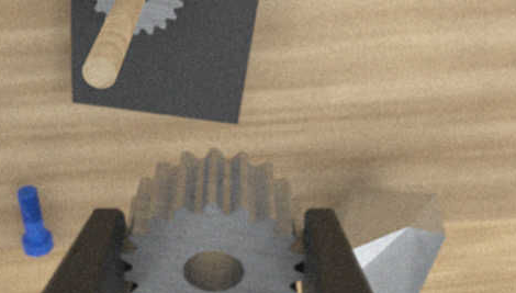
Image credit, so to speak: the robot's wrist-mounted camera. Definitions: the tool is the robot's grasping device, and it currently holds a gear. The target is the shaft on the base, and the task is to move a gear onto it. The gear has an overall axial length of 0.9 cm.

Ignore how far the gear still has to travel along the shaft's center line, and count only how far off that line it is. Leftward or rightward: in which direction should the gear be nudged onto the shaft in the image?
Leftward
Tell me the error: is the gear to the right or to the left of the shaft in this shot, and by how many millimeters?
To the right, 20.6 millimeters
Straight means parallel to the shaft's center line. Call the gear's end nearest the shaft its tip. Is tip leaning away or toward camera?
toward
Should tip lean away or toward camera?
away
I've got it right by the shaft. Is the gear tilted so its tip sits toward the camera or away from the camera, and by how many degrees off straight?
Tip toward the camera, 4°
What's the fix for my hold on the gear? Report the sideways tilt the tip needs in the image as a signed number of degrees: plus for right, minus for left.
2°
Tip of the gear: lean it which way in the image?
Right
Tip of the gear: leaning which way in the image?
Left
